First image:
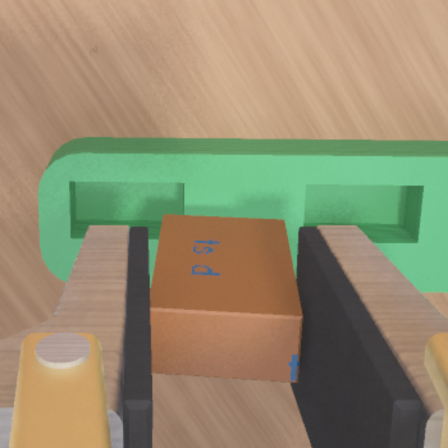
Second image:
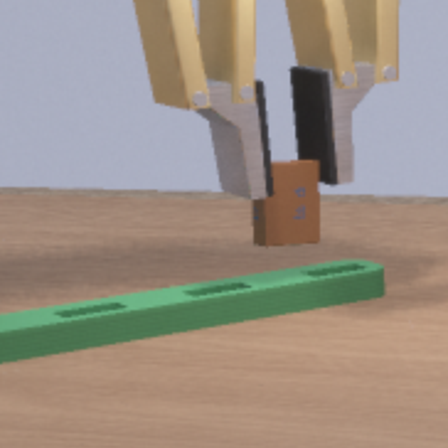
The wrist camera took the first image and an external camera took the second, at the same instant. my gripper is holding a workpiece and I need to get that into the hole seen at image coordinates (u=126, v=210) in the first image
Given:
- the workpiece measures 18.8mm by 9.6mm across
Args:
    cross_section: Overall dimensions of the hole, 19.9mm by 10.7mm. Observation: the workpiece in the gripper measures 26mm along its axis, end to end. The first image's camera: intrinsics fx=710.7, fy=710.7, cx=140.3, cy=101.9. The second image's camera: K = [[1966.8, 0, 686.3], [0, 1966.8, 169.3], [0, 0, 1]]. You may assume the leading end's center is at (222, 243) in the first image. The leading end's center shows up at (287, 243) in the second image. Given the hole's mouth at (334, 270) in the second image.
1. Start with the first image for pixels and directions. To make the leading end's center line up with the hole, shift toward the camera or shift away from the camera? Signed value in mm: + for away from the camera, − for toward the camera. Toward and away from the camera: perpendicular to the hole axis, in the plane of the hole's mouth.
-1.1

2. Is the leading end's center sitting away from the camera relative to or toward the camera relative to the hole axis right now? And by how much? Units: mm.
Away, 1.1 mm

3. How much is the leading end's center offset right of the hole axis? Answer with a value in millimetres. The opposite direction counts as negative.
15.7

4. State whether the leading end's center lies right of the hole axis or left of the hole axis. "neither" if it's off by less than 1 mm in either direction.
Right

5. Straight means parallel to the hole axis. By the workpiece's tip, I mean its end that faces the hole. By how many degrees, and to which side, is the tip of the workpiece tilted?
4° to the right

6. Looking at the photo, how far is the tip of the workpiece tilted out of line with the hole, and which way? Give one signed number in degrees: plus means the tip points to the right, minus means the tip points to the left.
4°

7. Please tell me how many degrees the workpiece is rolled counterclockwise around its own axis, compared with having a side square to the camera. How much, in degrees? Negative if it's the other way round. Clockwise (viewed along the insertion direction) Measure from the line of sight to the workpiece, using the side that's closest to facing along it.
-2

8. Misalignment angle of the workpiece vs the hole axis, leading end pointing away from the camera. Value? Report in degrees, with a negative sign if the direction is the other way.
-3

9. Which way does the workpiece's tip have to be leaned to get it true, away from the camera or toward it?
Away
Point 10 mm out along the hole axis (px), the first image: (123, 235)
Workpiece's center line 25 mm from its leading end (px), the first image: (223, 340)
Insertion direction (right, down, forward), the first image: [0.03, -0.25, 0.97]
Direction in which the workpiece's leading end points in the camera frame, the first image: [0.11, -0.30, 0.95]
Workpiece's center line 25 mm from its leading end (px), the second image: (285, 166)
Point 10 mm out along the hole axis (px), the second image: (332, 240)
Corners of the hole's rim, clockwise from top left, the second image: (299, 272), (354, 263), (369, 268), (314, 277)
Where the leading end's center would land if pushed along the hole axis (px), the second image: (289, 277)
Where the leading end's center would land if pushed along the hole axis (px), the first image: (217, 215)
